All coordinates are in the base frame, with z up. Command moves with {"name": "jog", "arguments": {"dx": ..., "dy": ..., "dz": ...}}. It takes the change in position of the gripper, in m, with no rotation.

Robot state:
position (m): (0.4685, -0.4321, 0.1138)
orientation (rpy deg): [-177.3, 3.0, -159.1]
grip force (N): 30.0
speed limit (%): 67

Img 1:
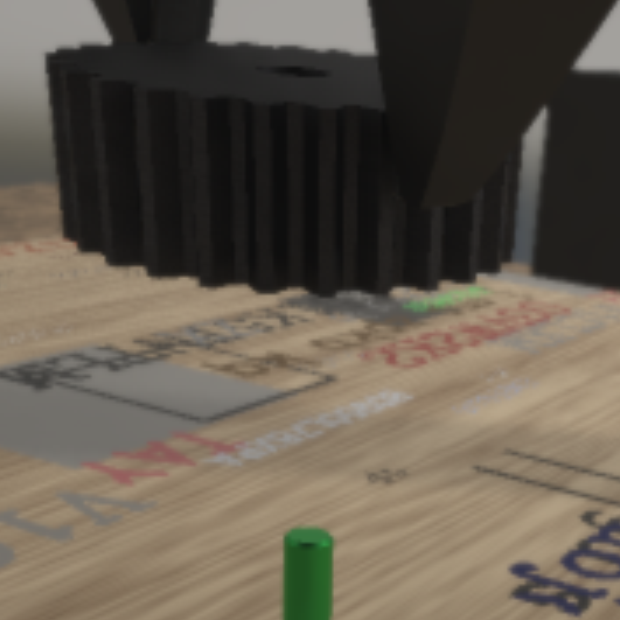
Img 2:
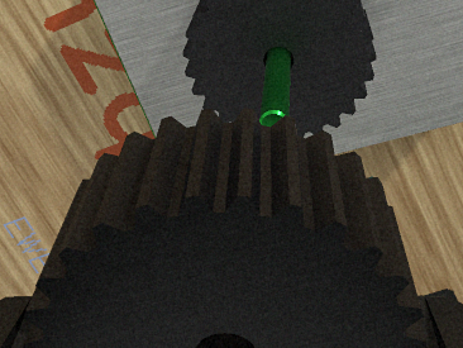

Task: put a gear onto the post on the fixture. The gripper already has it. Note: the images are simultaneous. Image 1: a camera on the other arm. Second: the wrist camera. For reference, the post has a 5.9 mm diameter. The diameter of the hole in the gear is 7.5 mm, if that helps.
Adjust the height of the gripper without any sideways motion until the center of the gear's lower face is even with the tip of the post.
{"name": "jog", "arguments": {"dx": 0.0000, "dy": 0.0000, "dz": -0.0326}}

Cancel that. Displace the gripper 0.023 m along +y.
{"name": "jog", "arguments": {"dx": 0.0000, "dy": 0.0230, "dz": 0.0000}}

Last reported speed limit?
67%
